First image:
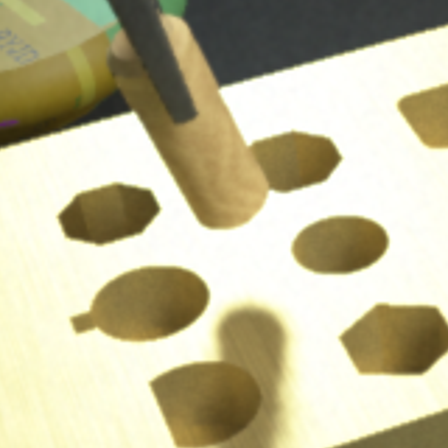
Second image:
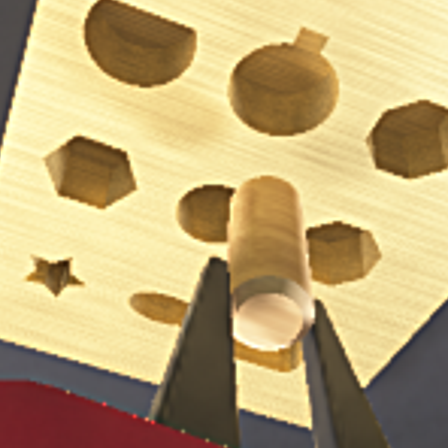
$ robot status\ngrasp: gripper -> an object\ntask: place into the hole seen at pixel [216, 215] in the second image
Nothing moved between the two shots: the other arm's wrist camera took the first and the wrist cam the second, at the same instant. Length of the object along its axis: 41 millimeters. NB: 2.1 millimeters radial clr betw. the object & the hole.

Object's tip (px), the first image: (235, 208)
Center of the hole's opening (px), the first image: (340, 244)
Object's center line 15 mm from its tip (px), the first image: (204, 150)
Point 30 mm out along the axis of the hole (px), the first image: (320, 108)
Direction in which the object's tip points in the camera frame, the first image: [0.25, 0.55, 0.80]
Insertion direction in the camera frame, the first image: [0.06, 0.70, 0.72]
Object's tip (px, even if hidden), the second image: (266, 203)
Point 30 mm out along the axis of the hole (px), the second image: (205, 315)
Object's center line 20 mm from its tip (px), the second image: (267, 253)
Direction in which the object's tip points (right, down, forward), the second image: [0.06, -0.47, 0.88]
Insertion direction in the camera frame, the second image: [0.09, -0.68, 0.73]
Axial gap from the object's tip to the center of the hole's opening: 10.9 mm
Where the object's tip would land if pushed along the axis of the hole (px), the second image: (267, 170)
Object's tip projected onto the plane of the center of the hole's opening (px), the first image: (244, 255)
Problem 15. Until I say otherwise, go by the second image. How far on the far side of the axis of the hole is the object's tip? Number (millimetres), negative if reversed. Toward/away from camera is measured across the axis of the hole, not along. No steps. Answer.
-14.6
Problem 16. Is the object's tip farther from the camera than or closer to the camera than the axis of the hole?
Closer
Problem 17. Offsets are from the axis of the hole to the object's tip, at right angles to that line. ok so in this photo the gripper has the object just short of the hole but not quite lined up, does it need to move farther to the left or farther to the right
farther to the left
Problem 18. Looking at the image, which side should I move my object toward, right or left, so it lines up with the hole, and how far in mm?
Left, 10.7 mm
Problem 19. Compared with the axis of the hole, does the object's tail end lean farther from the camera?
No
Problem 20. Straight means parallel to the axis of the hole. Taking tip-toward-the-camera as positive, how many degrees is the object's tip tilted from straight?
-15 degrees
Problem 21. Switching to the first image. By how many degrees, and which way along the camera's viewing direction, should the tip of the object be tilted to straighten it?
7° toward the camera
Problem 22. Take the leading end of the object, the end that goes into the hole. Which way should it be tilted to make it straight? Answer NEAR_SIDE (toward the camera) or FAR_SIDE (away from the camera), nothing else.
NEAR_SIDE
